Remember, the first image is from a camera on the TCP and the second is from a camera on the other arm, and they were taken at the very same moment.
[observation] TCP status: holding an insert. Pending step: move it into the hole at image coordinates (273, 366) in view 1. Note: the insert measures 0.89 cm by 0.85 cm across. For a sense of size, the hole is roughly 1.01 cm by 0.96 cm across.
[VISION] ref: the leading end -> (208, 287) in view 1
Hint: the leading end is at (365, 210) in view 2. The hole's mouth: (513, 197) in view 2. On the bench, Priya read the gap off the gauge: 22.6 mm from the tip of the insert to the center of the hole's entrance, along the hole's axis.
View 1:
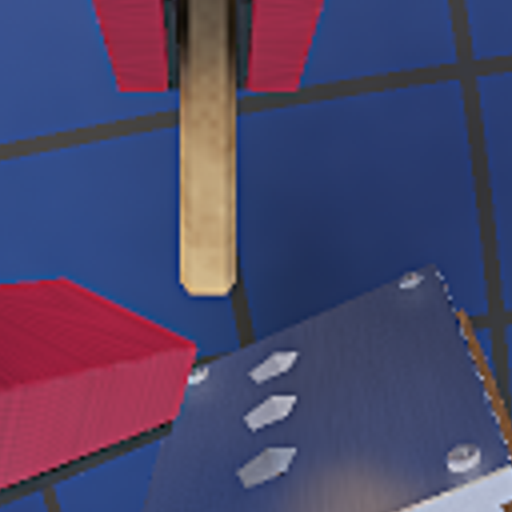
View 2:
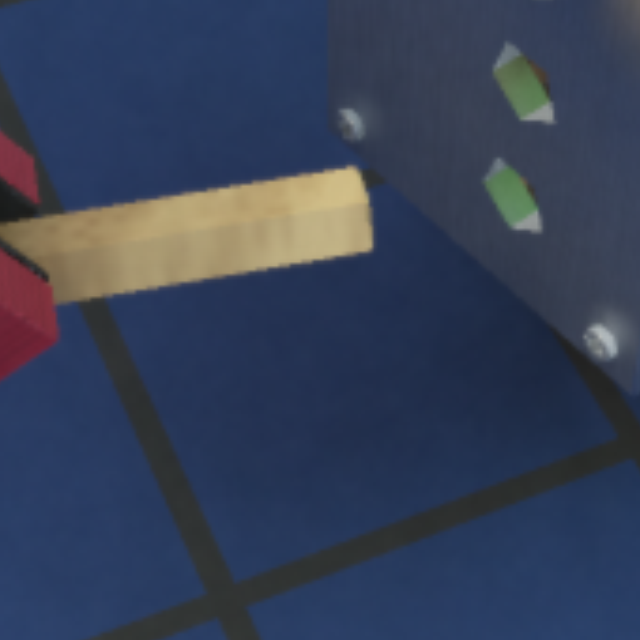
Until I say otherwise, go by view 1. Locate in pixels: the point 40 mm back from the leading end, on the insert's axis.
(208, 39)
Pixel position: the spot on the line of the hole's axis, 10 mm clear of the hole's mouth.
(248, 320)
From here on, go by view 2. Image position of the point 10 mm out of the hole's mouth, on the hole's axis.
(448, 239)
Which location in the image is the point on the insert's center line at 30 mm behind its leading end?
(73, 259)
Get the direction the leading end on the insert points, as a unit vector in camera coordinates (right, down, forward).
[0.96, -0.16, 0.22]
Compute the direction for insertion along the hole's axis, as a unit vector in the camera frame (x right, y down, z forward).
[0.73, -0.48, 0.49]
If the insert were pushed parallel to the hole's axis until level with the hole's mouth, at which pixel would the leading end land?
(523, 114)
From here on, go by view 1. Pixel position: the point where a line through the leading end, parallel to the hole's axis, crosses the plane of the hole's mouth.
(269, 400)
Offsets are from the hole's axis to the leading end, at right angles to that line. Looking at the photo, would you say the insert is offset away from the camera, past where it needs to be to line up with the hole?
No
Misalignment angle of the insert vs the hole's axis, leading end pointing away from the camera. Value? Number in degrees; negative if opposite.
5.9
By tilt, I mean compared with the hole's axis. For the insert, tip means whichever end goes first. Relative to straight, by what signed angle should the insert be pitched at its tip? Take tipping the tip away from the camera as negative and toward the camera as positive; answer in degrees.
+5.9°
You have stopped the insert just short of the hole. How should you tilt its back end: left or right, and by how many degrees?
Left, 26.9°
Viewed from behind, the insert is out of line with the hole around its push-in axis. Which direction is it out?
Counterclockwise
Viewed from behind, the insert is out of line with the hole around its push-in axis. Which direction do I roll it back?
Clockwise
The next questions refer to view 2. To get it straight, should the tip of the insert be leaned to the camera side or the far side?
Lean it 16.6° to the far side.
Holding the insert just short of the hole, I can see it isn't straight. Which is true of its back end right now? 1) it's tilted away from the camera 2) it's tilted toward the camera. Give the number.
1
